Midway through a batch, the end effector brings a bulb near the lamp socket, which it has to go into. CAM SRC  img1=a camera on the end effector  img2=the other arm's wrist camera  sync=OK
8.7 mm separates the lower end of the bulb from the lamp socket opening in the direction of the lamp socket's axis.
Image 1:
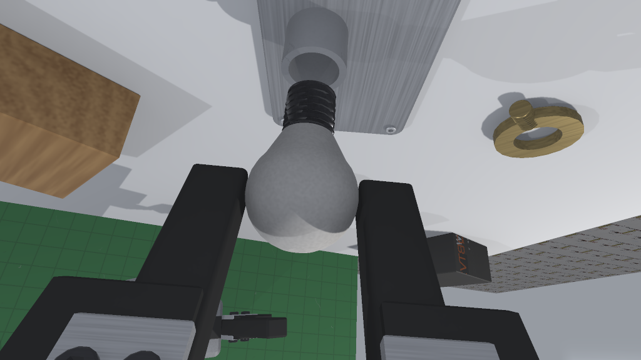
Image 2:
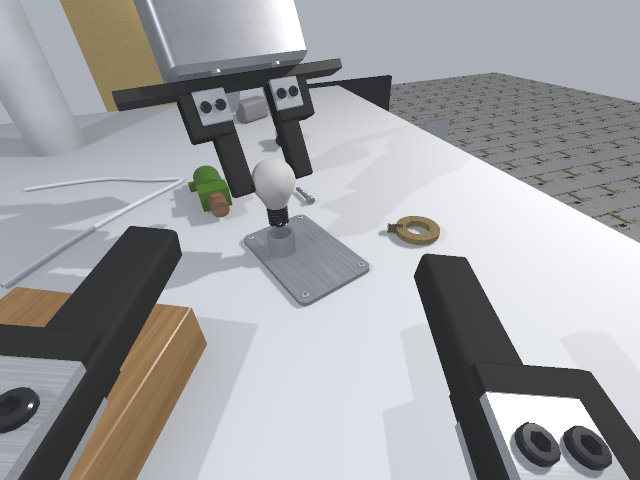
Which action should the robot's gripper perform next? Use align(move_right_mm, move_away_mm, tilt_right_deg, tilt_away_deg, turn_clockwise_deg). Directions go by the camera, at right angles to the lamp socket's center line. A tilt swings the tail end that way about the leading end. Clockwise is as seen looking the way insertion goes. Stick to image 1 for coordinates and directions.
align(0.0, 0.0, 0, 0, 0)
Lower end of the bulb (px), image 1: [311, 95]
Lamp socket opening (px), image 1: [313, 71]
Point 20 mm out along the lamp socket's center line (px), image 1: [308, 129]
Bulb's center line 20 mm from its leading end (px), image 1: [305, 157]
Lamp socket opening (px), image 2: [280, 232]
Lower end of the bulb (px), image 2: [279, 222]
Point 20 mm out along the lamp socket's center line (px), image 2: [277, 207]
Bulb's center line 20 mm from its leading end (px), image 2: [275, 196]
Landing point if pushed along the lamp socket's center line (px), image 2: [280, 232]
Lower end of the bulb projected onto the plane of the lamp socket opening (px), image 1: [313, 71]
